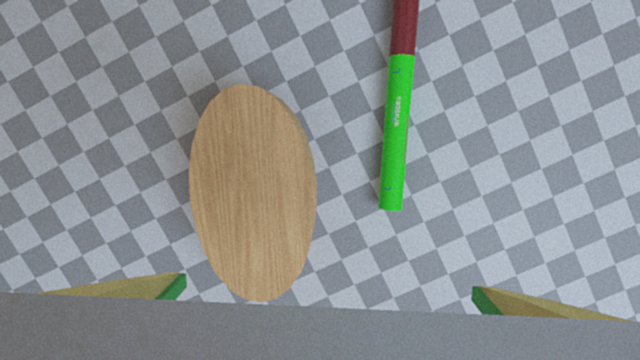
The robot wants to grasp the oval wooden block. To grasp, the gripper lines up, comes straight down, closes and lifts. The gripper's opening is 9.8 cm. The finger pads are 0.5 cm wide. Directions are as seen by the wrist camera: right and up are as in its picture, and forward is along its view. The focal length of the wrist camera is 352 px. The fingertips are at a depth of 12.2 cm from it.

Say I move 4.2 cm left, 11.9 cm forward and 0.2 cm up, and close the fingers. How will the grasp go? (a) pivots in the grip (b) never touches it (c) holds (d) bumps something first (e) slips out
c

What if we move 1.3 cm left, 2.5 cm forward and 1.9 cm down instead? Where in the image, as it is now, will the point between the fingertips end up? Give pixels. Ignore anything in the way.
(293, 314)

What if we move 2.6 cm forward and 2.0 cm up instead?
(326, 218)
